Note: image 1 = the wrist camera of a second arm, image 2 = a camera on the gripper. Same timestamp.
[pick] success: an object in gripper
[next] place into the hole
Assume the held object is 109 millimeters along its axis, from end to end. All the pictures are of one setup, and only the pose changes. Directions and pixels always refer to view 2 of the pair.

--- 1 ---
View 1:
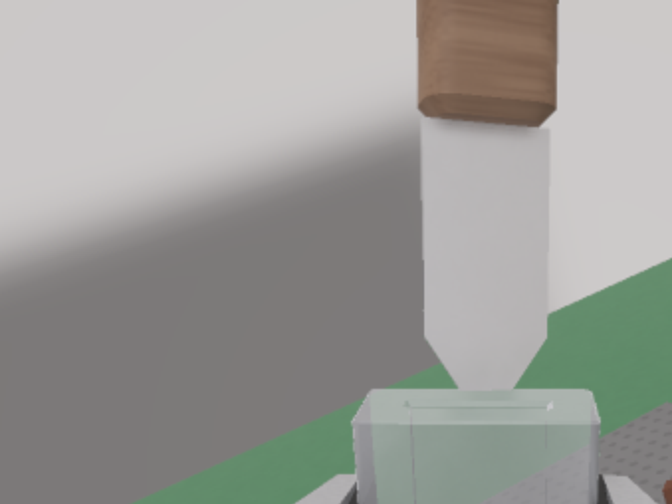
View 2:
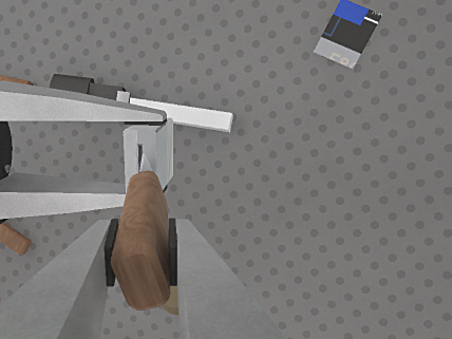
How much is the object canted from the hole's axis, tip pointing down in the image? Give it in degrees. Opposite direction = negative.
-0.2
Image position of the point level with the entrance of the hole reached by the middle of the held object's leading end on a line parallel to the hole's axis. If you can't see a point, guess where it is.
(150, 167)

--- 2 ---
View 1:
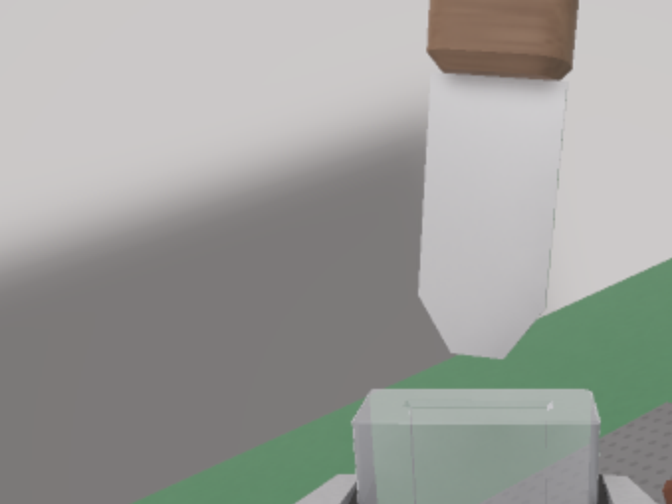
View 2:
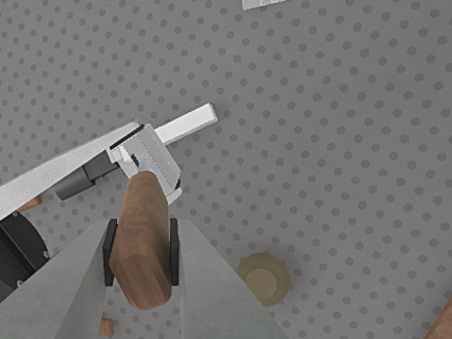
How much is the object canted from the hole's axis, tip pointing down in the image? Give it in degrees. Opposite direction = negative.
-1.3
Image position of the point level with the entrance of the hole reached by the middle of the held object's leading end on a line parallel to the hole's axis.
(152, 165)

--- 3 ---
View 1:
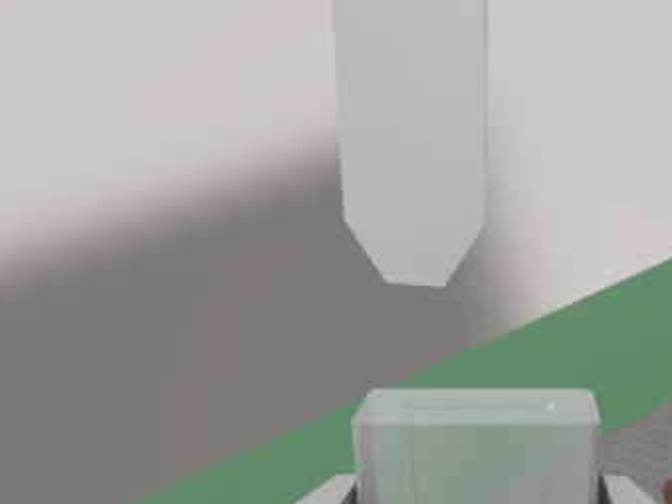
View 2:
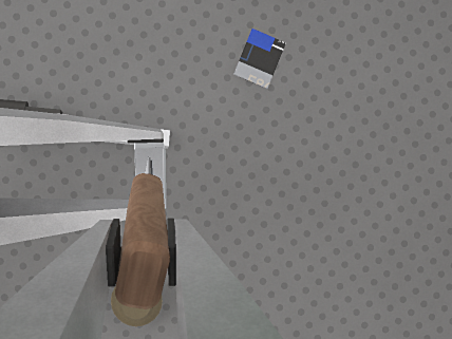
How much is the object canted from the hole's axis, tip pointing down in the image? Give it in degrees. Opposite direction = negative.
-1.3
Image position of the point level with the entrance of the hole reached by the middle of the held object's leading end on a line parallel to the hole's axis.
(144, 164)

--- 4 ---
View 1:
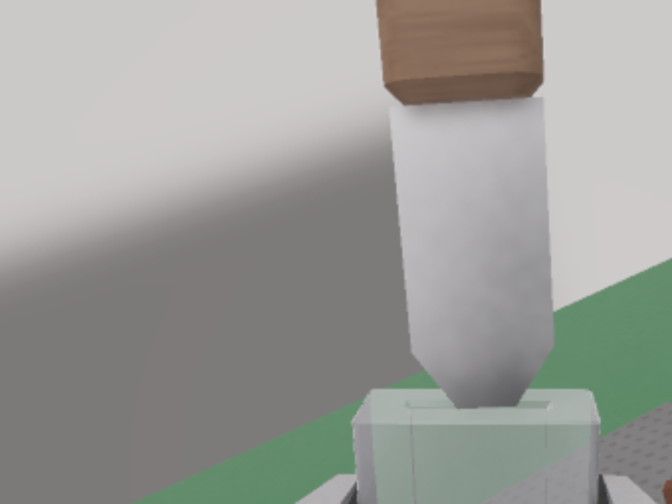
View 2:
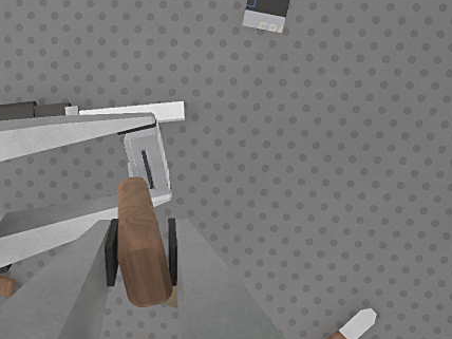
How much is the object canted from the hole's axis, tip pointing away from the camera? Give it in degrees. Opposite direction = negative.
5.3
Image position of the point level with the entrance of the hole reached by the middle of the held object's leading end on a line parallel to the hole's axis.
(132, 176)

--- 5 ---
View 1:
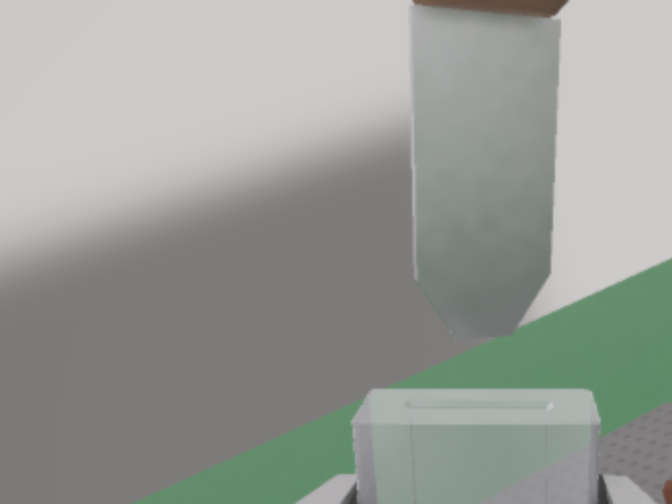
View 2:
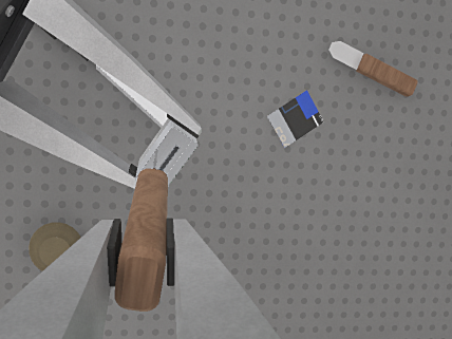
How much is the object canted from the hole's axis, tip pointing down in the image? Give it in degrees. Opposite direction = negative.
-1.0
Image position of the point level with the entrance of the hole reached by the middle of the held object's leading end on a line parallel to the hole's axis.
(155, 158)
